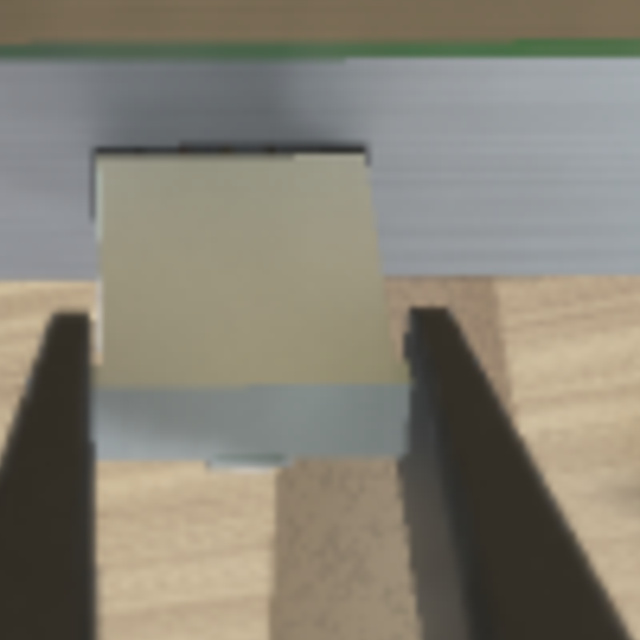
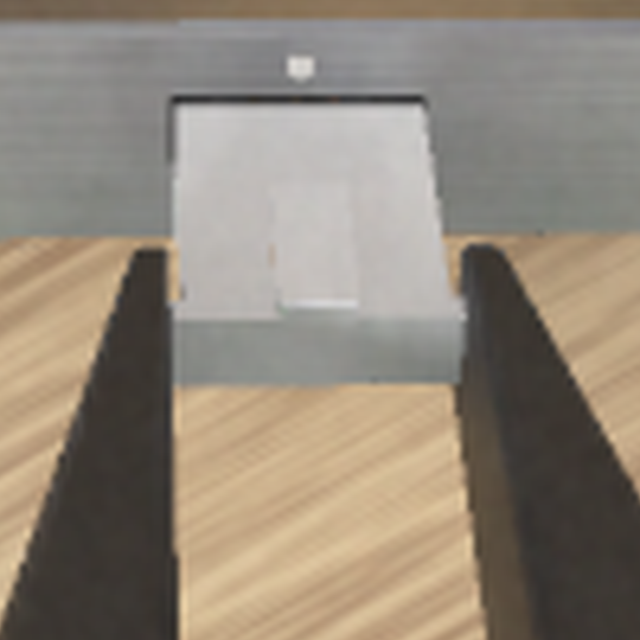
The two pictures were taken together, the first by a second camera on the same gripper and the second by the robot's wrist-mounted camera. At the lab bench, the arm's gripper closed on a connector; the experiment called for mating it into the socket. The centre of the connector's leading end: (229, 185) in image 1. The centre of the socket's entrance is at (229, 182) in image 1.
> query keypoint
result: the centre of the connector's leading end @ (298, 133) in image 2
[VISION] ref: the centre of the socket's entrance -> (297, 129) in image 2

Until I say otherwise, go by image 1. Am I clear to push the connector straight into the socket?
Yes. It's lined up and straight, so guide it straight in.
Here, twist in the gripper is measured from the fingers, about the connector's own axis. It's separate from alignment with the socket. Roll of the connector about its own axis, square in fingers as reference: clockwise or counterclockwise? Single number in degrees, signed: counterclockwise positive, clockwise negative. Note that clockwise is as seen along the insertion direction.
0
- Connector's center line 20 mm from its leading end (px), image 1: (246, 376)
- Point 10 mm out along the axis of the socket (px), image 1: (237, 273)
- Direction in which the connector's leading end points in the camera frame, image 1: [-0.03, -0.65, 0.76]
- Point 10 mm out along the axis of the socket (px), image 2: (304, 214)
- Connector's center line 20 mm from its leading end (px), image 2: (313, 309)
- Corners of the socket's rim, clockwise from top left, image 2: (170, 96), (426, 94), (421, 162), (170, 164)
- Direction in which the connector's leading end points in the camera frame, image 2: [-0.03, -0.65, 0.76]
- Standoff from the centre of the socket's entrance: 0 mm
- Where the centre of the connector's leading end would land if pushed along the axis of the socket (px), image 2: (297, 129)
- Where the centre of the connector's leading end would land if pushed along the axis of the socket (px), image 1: (229, 182)
